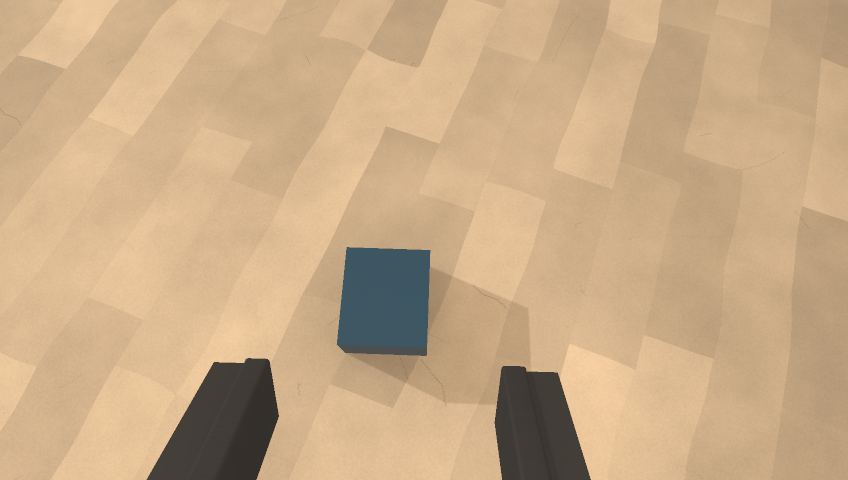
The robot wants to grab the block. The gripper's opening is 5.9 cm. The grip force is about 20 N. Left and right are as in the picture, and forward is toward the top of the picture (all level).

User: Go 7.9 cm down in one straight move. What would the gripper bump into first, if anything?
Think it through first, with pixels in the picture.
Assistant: Path of the gripper's tip: (386, 391) to (399, 407)
Height above the table: 6.6 cm to -1.3 cm
After 5.9 cm, a finger hits the table at (487, 428).
Answer: The table
